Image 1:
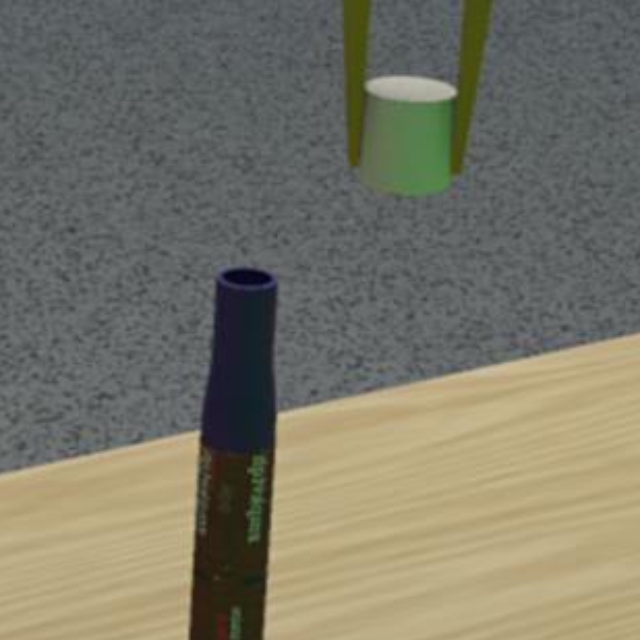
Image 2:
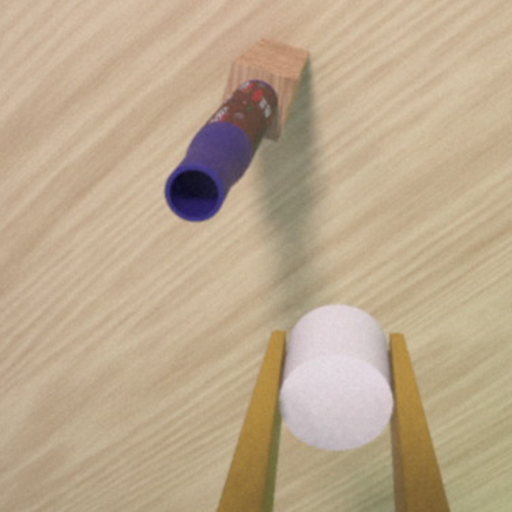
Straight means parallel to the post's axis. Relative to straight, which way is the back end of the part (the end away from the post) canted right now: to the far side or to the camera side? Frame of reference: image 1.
Far side
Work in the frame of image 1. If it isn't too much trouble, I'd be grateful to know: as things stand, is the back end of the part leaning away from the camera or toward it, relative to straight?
Away
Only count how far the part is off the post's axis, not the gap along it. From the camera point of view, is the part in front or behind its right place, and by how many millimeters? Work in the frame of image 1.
In front, 23.1 mm
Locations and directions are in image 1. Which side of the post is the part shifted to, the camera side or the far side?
The camera side, 23.1 mm.
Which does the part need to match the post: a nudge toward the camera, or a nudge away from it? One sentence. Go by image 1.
It needs a nudge away from the camera.
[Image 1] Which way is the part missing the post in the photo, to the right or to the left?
It's missing it to the right.
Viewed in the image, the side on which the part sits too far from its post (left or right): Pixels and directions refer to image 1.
Right
